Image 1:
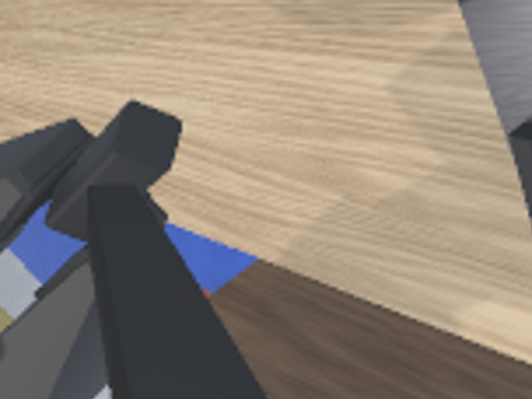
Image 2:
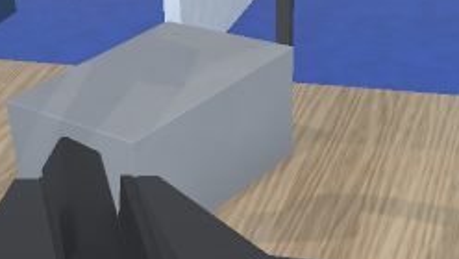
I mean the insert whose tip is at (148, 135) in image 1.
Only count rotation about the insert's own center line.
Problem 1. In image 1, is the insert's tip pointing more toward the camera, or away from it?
toward
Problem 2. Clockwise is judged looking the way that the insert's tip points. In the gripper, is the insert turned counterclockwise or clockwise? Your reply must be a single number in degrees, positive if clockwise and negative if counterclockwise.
+28
